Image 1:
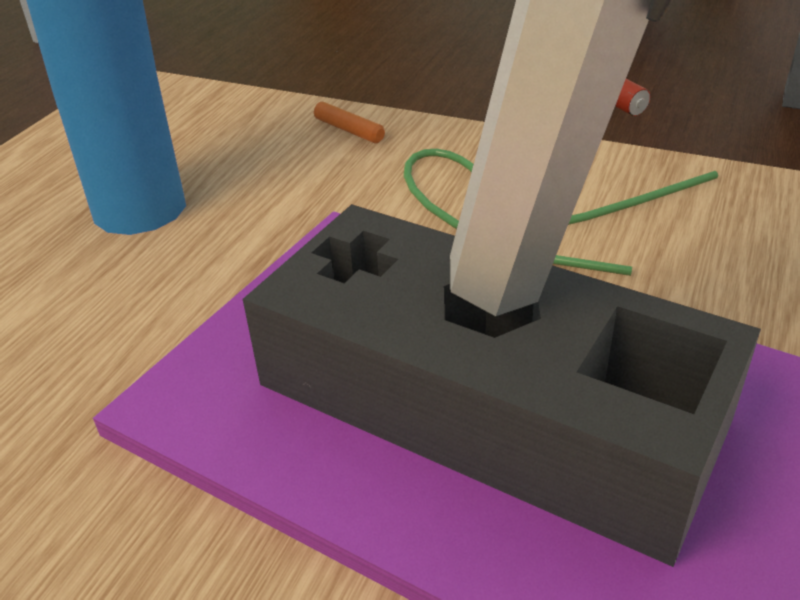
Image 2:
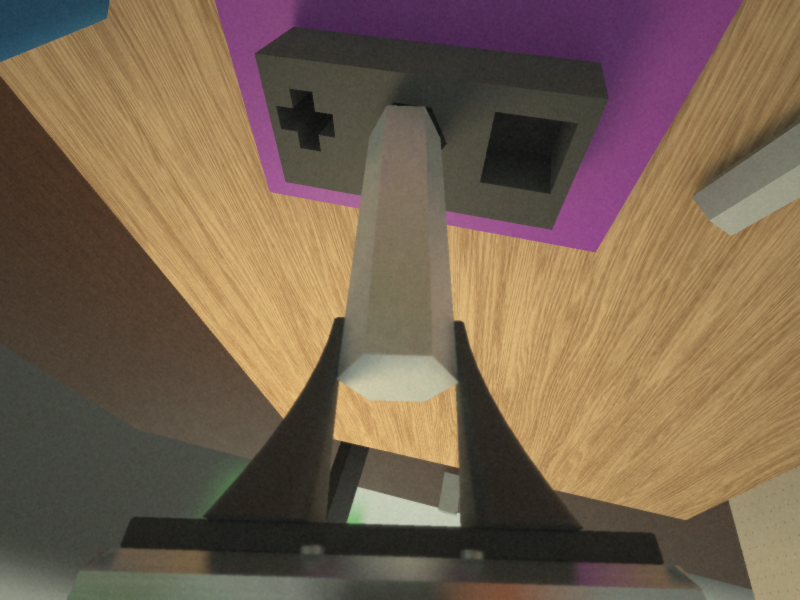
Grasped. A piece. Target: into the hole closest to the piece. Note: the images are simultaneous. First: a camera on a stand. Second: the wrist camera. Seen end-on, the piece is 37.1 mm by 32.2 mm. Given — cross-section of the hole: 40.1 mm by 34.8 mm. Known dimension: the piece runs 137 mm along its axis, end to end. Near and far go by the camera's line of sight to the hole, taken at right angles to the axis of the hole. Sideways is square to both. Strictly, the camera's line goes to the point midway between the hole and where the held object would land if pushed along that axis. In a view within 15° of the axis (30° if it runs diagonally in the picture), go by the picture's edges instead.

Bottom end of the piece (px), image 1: (493, 278)
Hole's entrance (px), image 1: (491, 301)
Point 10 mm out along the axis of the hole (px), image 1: (491, 280)
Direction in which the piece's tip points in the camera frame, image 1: [-0.13, 0.66, 0.74]
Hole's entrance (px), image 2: (410, 137)
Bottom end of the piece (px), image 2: (404, 137)
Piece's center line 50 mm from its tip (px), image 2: (403, 197)
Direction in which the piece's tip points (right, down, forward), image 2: [0.02, -0.80, 0.60]
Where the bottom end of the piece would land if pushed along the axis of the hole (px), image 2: (408, 130)
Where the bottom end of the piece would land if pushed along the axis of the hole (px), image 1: (492, 294)
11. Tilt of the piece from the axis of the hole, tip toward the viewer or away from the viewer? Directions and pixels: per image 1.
Away
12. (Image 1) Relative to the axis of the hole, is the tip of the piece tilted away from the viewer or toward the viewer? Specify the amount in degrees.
Away, 8 deg
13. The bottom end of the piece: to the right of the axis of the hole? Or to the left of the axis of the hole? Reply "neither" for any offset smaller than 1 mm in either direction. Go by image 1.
neither
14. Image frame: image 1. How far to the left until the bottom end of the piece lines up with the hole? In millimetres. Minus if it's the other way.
1
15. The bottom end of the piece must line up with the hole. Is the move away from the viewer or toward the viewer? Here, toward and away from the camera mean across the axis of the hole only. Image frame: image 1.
Toward
